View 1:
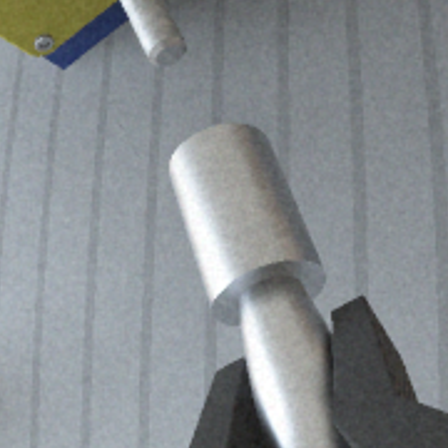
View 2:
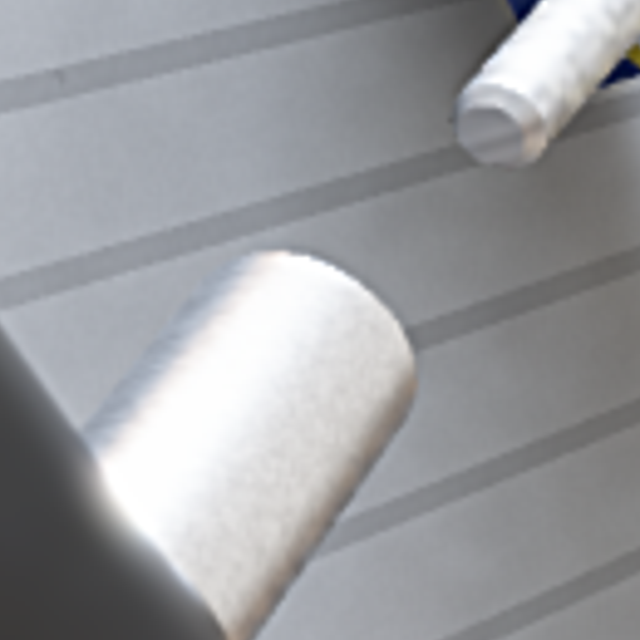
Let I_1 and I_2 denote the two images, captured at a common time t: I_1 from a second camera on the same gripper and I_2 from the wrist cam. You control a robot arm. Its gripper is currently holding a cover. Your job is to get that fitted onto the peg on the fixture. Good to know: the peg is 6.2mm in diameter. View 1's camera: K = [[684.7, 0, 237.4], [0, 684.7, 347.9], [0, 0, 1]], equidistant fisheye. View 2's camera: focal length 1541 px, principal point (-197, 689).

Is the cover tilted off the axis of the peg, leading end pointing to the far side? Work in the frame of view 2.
Yes
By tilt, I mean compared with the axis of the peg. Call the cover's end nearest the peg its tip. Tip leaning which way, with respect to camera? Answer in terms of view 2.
Away from the camera.
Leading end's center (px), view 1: (219, 159)
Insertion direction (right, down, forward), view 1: [-0.38, -0.88, 0.28]
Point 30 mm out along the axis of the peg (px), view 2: (207, 464)
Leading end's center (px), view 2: (298, 355)
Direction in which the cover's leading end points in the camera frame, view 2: [0.59, -0.70, 0.40]
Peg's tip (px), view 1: (169, 56)
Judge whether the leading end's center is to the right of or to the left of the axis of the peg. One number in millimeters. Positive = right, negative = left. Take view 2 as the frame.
-0.1
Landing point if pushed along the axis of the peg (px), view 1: (169, 56)
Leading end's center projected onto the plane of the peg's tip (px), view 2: (488, 134)
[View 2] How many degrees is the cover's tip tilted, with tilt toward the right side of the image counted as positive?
-3°
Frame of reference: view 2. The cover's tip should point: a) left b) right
b
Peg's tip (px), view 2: (490, 135)
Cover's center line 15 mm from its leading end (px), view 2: (172, 523)
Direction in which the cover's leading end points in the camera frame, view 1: [-0.28, -0.87, 0.41]
